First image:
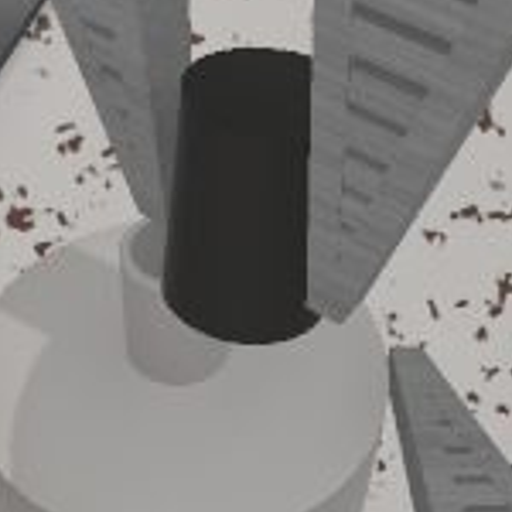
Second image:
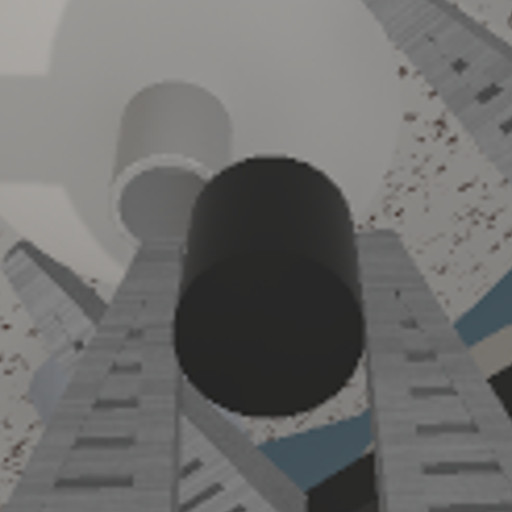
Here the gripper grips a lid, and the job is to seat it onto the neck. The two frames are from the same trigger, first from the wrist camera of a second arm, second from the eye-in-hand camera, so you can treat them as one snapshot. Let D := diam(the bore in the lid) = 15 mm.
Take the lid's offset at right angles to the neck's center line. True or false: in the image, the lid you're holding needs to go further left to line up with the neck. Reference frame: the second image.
True

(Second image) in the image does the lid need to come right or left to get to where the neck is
left

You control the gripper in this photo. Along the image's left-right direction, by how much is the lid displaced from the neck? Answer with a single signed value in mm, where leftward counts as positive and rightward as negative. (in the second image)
-11.6 mm

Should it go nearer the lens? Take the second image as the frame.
Yes

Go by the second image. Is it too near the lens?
No

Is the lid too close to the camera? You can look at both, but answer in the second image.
No.

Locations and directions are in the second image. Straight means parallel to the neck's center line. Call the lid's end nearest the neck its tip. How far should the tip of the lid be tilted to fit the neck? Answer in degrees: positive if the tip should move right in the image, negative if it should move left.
-2°

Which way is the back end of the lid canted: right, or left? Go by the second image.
It's canted left.

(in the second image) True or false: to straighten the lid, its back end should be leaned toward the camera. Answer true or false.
false
